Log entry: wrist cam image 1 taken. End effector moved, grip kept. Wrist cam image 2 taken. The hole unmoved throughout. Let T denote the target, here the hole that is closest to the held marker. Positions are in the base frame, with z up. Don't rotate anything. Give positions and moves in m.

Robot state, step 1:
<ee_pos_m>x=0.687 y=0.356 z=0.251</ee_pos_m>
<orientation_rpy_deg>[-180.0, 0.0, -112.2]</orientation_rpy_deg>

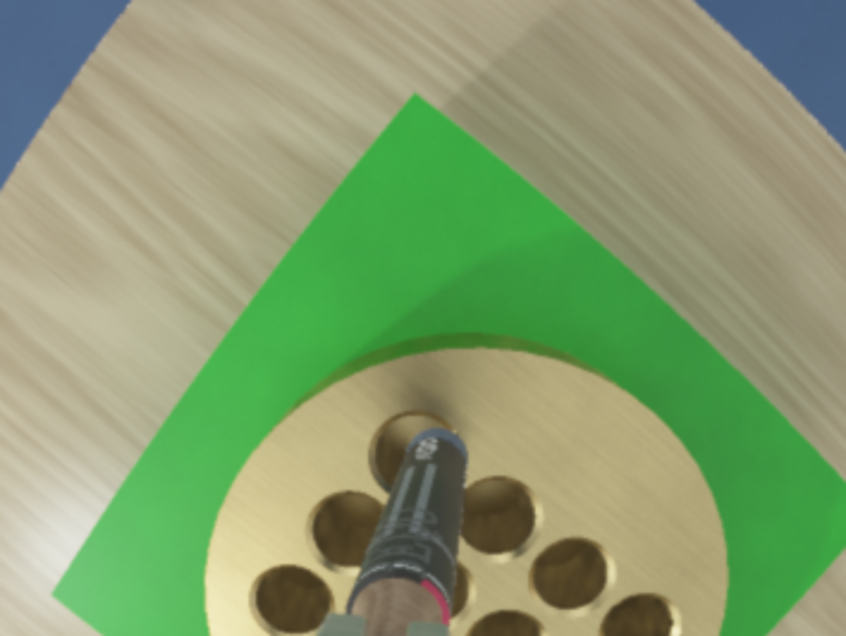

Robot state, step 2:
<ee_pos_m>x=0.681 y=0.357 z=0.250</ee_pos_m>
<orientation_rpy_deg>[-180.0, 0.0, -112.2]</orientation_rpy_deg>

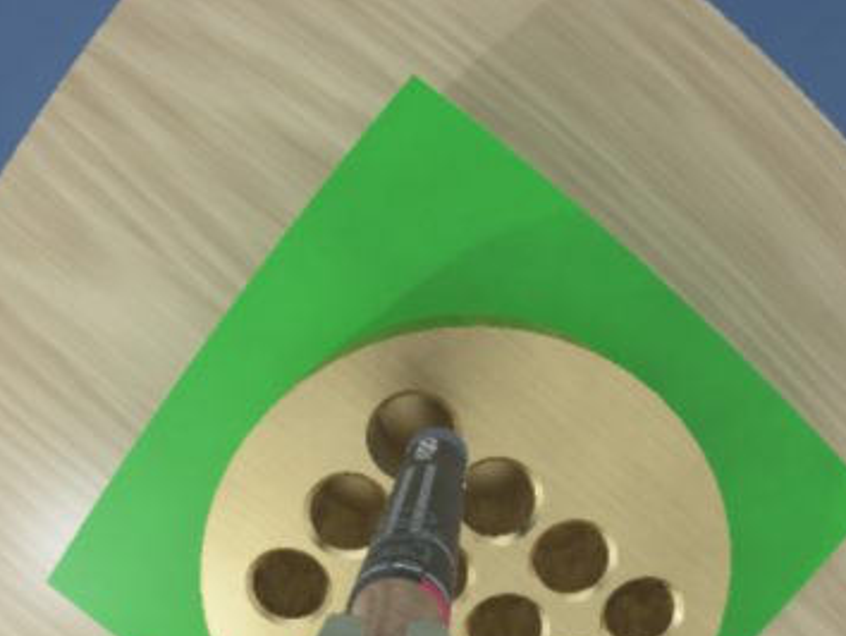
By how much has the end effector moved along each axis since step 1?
x=-0.006 y=0.001 z=-0.001
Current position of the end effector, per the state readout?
x=0.681 y=0.357 z=0.250
